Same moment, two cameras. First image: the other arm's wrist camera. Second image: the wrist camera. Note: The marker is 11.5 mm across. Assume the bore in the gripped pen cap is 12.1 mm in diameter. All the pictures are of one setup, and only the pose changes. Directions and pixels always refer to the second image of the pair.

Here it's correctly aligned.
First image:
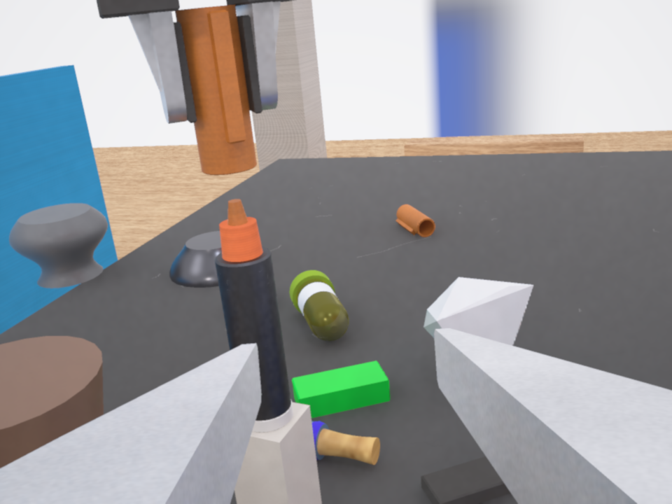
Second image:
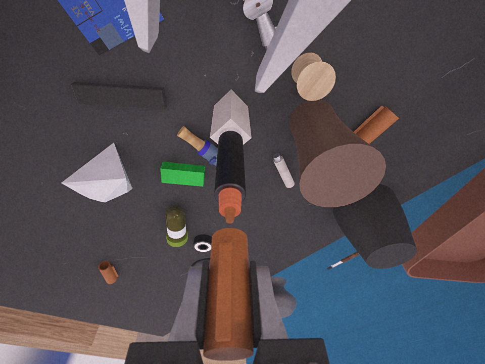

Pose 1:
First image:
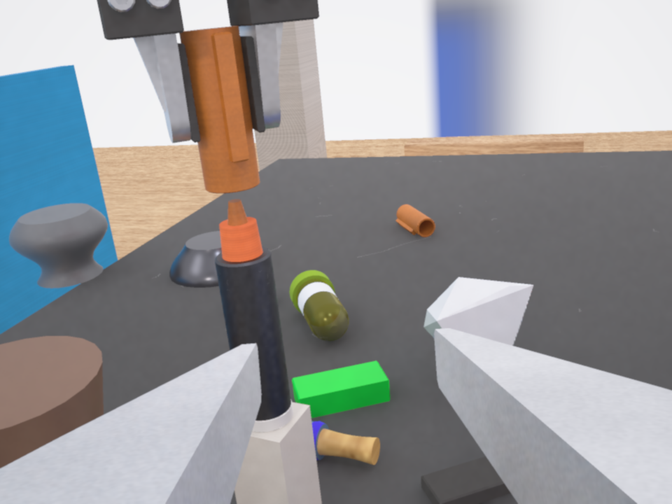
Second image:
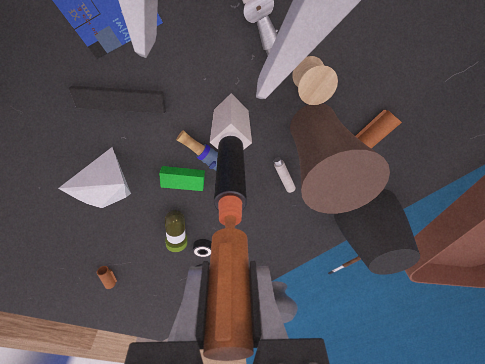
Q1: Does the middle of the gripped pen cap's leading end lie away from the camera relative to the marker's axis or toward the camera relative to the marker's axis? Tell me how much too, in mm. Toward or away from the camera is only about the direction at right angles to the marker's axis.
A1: 0 mm

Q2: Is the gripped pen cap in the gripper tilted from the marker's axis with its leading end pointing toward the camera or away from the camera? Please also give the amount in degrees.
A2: 0°

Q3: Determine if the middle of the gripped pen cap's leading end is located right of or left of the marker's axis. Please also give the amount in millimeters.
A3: 0 mm

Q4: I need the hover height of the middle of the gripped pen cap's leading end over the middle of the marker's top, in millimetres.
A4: 4
